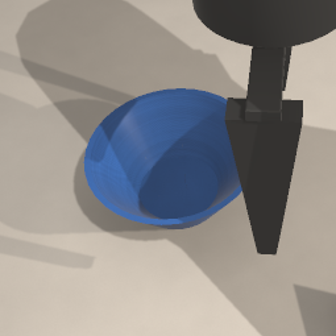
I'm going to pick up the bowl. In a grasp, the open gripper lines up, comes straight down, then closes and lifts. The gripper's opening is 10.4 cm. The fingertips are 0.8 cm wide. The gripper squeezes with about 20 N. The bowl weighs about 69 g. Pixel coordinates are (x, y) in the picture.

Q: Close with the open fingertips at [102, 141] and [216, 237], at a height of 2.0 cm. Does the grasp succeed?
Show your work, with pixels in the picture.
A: Way in: clear.
The fingers overlap it by 2.1 cm from their tips.
Width at the pads: 9.8 cm
Once gripped, the pads press on it about 15° from head-on.
Weight: about 69 g
Center of mass: [176, 173], 1.6 cm horizontally from the middle of where it's gripped
The pads can hold that.
Answer: Yes
